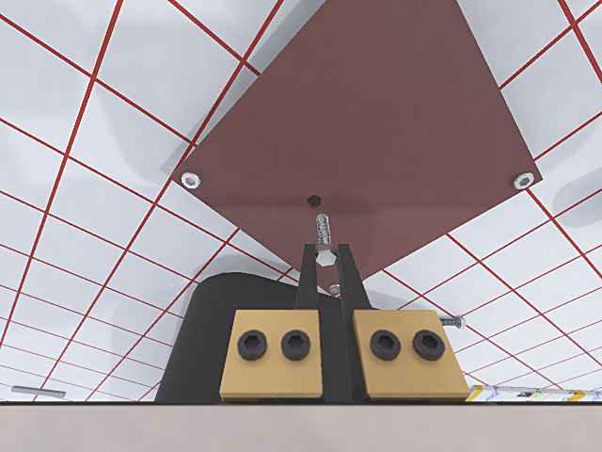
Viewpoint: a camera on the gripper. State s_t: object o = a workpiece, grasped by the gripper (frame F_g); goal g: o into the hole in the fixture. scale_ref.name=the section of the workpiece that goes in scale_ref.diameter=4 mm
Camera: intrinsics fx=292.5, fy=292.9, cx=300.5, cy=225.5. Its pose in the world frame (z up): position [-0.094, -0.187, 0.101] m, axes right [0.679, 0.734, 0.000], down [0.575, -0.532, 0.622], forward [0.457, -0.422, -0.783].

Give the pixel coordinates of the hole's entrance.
[314, 202]
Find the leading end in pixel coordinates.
[322, 218]
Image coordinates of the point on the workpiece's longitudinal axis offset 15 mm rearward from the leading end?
[325, 248]
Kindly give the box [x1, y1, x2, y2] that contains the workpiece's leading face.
[316, 213, 328, 222]
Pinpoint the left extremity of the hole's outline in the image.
[307, 203]
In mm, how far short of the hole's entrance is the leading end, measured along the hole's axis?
9.2 mm
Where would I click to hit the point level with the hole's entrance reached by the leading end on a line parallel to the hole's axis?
[320, 203]
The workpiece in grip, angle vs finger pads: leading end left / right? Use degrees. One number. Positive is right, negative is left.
0
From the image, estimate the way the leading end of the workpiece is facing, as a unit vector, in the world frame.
[0.00, 0.00, -1.00]
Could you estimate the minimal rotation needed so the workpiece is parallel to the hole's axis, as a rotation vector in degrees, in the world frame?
[0, 0, 0]
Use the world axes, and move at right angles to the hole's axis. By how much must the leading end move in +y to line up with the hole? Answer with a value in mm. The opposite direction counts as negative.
-1.7
